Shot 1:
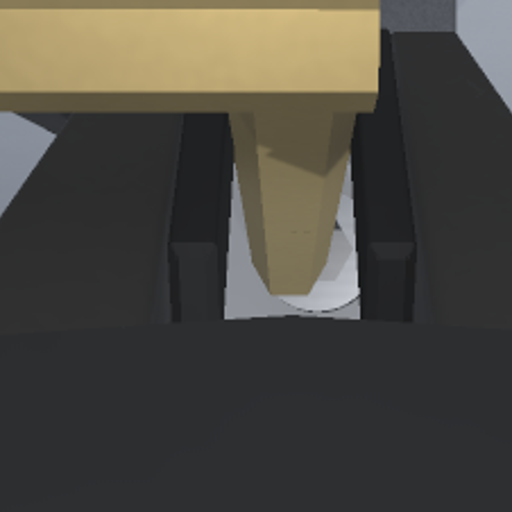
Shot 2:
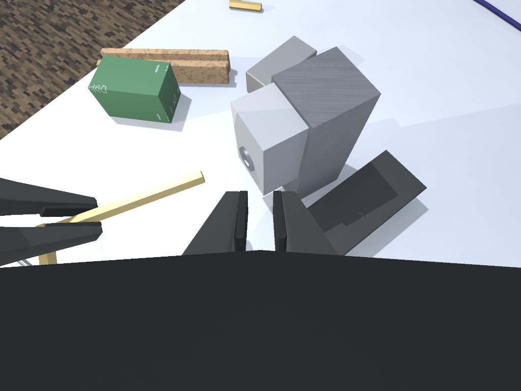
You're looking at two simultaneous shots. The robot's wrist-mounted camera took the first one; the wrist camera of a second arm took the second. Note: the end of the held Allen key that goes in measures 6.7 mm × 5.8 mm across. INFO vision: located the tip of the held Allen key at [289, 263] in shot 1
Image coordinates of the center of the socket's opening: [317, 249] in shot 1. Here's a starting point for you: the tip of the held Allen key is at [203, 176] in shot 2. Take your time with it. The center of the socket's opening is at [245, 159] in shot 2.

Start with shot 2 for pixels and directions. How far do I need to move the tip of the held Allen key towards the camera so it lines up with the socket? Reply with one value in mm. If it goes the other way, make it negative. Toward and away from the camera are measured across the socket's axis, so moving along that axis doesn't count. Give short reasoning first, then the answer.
Leading end at [203, 176], socket at [245, 159]
Gap along the axis ≈ 21.6 mm
Pushed straight in, it lands at [244, 155]
Its miss has a component of 1.5 px closer to the camera
Scale that way ≈ 0.42 px/mm
Offset = 1.5 / 0.42 = 3.6 mm
Answer: -3.6
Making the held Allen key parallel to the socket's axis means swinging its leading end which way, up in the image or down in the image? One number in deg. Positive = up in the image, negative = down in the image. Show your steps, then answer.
Leading end at [203, 176]
50 mm back along its center line: [93, 216]
If it were straight, that would be at [96, 229]
The difference has a component of 14.1 px up in the image
At about 2.38 px/mm, that's 14.1 / 2.38 = 5.9 mm
Its back end leans asin(5.9 / 50) = 7° that way, so its leading end points down in the image
Answer: 7
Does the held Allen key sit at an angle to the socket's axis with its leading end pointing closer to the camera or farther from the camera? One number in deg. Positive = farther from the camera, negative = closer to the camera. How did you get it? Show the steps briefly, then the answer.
If it were straight, the held Allen key would be seen about 87° from end-on
It's seen about 92° from end-on
Its back end leans 92 - 87 = 5° farther from the camera, so its leading end points closer to the camera
Answer: -5
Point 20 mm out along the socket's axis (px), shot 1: [291, 220]
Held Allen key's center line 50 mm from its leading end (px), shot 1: [291, 141]
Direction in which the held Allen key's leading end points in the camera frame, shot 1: [0.00, 0.28, 0.96]
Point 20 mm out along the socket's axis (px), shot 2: [208, 178]
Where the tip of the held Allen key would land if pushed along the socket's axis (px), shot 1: [317, 289]
